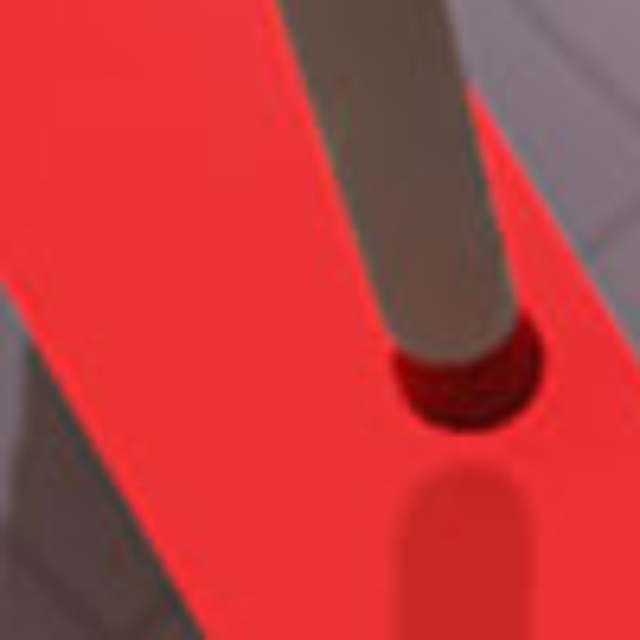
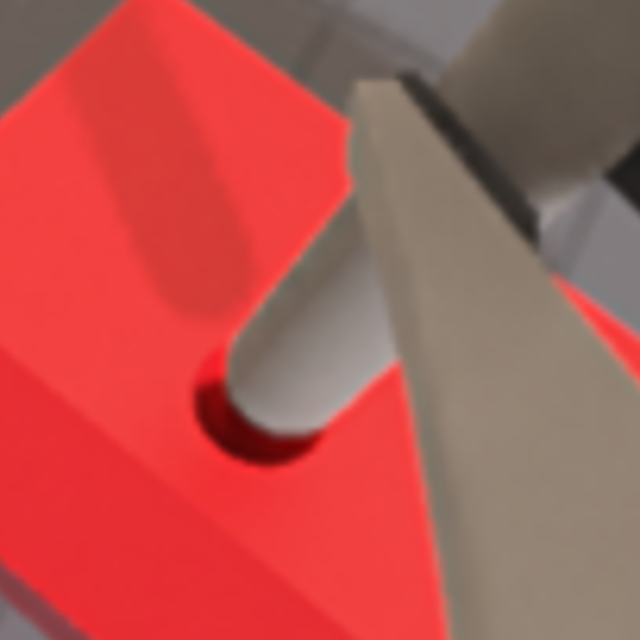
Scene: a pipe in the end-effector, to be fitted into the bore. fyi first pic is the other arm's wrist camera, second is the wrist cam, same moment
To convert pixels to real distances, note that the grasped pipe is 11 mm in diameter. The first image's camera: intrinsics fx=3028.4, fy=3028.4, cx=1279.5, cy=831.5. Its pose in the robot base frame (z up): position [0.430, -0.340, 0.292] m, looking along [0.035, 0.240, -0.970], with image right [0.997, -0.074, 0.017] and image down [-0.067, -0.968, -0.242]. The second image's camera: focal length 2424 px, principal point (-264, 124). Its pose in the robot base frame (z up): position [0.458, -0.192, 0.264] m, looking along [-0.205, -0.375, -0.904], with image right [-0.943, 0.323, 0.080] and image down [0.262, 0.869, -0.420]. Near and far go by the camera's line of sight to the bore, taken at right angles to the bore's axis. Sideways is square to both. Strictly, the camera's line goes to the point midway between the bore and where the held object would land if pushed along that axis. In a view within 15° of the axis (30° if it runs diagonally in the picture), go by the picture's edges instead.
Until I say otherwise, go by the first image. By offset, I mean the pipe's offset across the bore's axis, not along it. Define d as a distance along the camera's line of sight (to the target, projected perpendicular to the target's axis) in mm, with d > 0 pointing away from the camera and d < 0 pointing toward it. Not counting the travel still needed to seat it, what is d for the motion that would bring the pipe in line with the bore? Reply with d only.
-1.1
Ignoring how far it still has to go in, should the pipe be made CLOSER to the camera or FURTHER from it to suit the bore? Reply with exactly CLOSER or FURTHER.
CLOSER
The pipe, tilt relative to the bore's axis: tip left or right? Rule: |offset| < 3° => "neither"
left
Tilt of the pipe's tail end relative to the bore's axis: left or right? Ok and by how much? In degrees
8° right
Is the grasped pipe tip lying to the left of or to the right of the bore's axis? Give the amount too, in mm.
1.1 mm right
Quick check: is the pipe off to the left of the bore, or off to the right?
It's off to the right.
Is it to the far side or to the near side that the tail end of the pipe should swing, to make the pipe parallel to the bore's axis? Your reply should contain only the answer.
near side
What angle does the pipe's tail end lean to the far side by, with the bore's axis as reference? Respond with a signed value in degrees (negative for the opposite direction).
6
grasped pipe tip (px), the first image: (447, 300)
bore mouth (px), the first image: (469, 362)
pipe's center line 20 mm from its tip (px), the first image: (409, 169)
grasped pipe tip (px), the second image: (288, 371)
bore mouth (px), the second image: (260, 402)
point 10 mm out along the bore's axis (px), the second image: (283, 359)
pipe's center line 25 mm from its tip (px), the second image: (357, 297)
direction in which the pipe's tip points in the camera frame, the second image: [0.00, 0.33, 0.95]
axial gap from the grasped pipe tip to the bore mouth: 11.0 mm
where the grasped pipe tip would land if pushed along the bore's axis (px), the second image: (262, 418)
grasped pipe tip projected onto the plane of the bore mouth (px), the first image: (474, 345)
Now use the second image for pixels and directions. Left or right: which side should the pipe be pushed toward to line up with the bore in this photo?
left
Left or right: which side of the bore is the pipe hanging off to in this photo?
right
